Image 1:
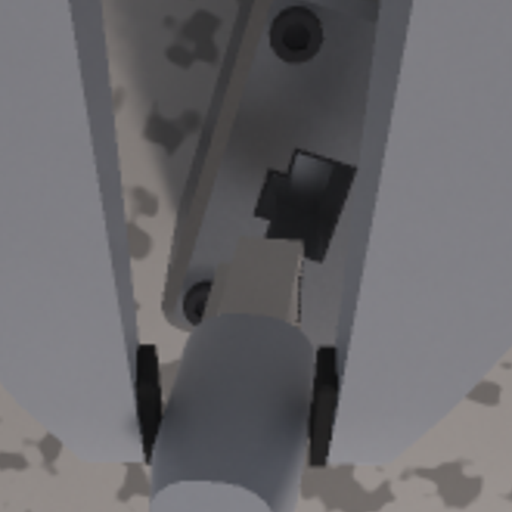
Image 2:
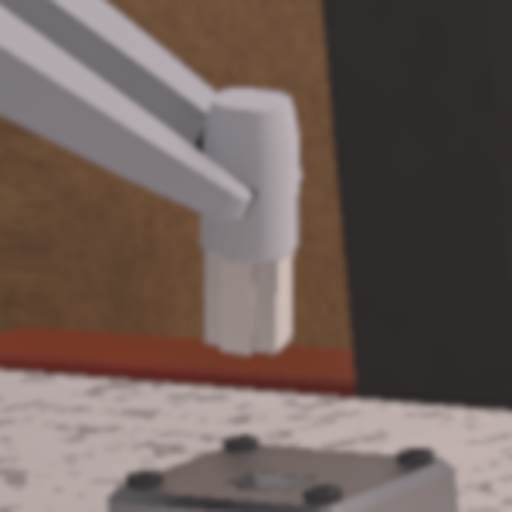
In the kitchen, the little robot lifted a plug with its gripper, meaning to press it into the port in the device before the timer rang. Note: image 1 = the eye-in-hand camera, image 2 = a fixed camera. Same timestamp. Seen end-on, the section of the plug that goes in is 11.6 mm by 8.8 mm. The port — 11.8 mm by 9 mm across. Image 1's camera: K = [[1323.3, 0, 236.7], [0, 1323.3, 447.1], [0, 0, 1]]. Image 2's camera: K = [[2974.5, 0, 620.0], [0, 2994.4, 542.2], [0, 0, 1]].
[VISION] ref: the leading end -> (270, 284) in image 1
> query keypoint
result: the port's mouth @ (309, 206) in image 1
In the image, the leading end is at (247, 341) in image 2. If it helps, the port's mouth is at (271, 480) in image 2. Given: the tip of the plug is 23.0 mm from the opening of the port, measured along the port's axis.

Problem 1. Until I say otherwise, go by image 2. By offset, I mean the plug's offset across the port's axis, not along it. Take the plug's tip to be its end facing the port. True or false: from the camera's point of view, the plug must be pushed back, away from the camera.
True

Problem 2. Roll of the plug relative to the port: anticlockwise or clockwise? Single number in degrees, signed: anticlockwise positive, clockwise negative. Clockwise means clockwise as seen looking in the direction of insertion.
17

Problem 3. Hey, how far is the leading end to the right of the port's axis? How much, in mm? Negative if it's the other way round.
-1.6

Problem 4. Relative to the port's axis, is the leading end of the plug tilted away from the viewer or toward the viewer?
Away

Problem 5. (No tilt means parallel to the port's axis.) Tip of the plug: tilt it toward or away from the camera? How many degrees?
Toward, 10°

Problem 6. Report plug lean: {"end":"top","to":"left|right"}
{"end":"top","to":"right"}

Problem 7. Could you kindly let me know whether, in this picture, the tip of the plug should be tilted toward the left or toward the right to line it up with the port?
The tip should be tilted toward the right.

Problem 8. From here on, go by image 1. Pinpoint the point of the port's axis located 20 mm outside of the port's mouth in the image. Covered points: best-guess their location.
(313, 272)

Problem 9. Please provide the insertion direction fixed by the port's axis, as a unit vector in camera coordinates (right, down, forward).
[0.02, -0.51, 0.86]

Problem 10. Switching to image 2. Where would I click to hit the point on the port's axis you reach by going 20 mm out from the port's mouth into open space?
(259, 355)

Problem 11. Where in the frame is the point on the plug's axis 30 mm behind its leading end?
(250, 152)

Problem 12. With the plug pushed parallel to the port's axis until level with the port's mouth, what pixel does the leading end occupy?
(261, 487)

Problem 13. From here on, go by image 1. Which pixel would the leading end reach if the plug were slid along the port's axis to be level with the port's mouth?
(270, 207)
